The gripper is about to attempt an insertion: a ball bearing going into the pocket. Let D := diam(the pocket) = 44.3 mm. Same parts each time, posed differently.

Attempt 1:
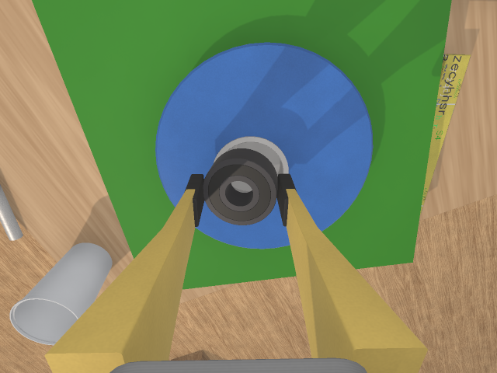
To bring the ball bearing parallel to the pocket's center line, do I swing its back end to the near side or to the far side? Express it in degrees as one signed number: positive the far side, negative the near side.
0
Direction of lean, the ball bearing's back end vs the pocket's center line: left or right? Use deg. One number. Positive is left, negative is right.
9
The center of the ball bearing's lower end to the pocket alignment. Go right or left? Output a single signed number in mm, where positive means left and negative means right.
-5
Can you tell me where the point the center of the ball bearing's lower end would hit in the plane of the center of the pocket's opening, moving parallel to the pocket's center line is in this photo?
(243, 174)
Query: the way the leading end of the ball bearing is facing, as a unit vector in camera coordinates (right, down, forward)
[0.13, -0.43, 0.89]
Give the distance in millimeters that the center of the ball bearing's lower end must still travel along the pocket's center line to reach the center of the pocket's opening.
11 mm

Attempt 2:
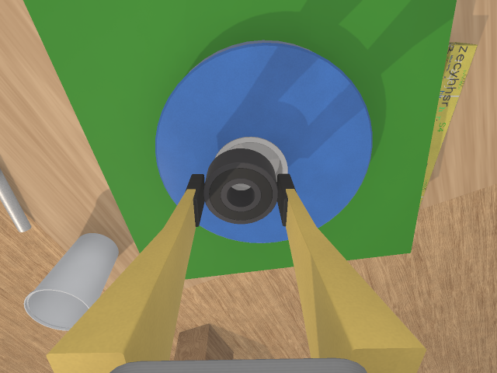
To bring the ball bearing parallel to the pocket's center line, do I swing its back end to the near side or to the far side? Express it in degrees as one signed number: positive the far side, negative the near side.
-2
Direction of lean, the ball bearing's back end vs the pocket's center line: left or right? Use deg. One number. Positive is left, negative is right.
0
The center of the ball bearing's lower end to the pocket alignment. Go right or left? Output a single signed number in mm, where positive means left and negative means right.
-6
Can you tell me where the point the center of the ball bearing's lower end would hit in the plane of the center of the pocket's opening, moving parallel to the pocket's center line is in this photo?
(241, 170)
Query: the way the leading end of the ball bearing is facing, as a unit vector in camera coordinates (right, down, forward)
[-0.01, -0.54, 0.84]
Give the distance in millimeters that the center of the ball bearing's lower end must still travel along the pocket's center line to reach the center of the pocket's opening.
12 mm

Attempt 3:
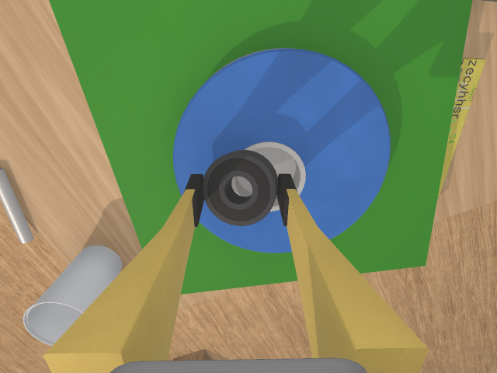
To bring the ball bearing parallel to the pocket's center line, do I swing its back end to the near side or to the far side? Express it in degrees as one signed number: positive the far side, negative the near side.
15
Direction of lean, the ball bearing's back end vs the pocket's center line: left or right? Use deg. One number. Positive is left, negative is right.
10
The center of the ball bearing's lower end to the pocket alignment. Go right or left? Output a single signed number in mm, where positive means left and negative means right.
-16
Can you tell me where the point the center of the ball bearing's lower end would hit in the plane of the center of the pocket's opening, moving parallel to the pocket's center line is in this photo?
(244, 178)
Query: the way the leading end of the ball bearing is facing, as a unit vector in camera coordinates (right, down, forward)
[0.18, -0.21, 0.96]
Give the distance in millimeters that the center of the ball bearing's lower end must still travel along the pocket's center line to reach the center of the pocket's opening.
9 mm

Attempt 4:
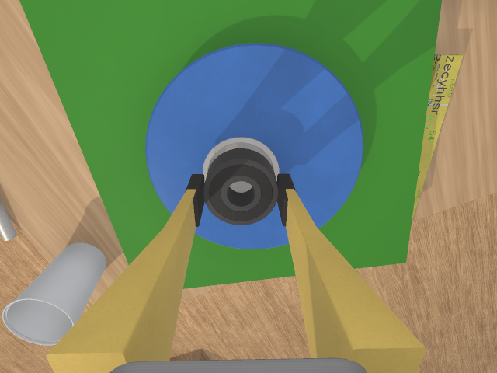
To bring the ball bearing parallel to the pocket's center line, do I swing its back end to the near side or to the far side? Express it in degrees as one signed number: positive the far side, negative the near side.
0
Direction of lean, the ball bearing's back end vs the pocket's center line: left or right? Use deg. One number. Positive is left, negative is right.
0
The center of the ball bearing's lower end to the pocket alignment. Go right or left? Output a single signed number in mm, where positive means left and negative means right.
0
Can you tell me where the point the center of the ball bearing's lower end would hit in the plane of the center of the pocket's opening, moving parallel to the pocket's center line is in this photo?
(241, 174)
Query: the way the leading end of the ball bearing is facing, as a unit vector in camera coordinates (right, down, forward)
[-0.02, -0.44, 0.90]
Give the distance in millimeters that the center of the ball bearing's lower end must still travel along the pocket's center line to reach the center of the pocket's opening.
10 mm

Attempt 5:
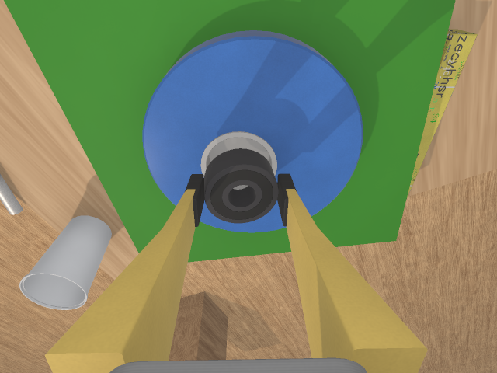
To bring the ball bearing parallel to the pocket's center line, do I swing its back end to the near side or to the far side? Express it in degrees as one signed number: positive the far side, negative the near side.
0
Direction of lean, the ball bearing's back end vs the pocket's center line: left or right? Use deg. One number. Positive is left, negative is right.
-6
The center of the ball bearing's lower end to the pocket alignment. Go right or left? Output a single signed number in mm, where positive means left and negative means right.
0
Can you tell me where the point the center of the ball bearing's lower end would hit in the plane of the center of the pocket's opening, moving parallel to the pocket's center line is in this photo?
(239, 167)
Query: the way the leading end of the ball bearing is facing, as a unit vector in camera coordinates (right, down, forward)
[-0.13, -0.59, 0.79]
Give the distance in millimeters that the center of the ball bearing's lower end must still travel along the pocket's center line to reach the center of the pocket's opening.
14 mm

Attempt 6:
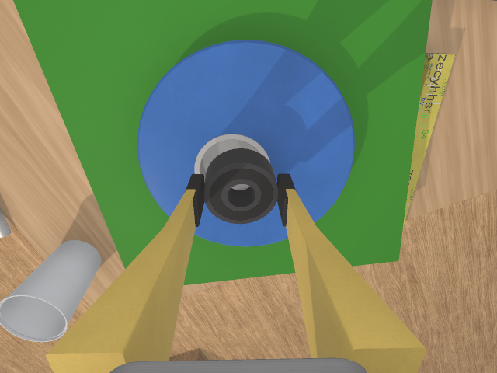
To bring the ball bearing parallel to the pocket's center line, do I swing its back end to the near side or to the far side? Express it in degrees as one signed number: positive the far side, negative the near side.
-7
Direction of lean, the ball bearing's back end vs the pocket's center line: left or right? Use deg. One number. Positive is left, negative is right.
-3
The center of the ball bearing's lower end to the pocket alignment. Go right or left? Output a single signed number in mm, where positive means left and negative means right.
5
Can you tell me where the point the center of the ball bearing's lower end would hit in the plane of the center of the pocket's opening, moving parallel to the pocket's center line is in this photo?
(240, 172)
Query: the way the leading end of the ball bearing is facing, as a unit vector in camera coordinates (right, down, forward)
[-0.07, -0.56, 0.83]
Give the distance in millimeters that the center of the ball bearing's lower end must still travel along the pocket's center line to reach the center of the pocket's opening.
12 mm

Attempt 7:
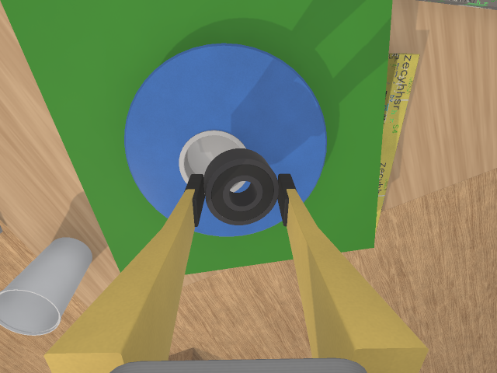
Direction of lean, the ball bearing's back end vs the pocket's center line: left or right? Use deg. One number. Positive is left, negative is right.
-8
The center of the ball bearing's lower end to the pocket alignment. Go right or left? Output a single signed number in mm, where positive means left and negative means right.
16
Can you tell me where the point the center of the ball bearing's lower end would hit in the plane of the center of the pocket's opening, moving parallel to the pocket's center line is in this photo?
(237, 164)
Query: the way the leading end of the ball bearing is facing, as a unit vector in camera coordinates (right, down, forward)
[-0.20, -0.43, 0.88]
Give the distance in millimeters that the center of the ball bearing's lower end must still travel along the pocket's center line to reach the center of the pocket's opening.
28 mm

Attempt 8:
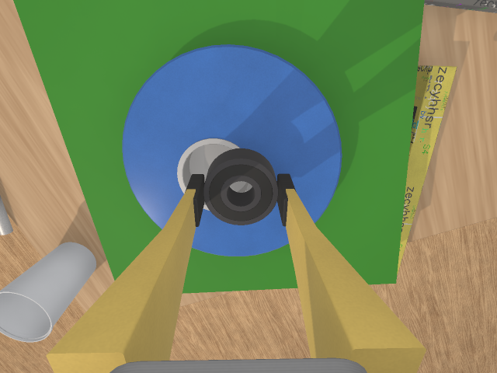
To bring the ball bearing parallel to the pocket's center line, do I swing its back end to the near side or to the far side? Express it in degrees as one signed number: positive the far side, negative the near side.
-2
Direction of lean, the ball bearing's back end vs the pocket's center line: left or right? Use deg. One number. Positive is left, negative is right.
-6
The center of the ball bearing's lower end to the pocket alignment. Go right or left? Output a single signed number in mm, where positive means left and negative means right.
17
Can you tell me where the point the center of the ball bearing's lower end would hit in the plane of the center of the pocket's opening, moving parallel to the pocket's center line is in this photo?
(241, 177)
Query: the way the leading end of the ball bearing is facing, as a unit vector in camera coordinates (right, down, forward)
[-0.02, -0.44, 0.90]
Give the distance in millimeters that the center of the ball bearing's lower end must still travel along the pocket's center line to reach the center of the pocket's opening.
6 mm
